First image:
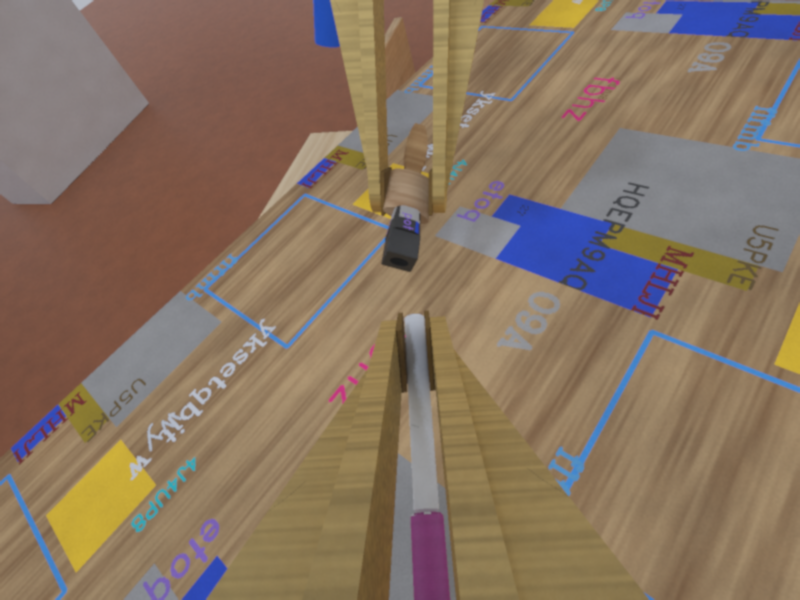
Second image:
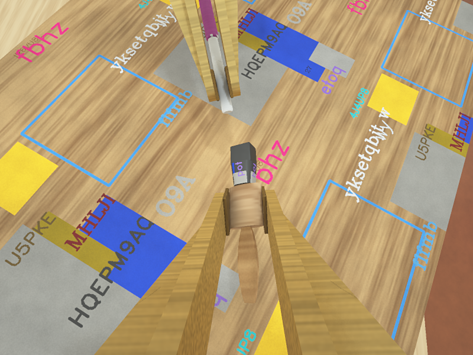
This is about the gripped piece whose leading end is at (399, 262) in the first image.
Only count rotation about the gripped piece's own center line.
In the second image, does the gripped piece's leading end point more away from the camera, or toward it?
Away
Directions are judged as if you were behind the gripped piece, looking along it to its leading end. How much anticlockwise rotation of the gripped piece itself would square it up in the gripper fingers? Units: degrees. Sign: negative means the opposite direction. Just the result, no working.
-22
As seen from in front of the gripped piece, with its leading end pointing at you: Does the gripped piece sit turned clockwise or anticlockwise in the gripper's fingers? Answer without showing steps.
Clockwise
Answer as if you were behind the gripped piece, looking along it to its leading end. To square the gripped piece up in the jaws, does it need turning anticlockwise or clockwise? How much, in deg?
Clockwise, 22°
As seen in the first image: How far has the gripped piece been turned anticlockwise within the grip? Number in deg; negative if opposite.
-22
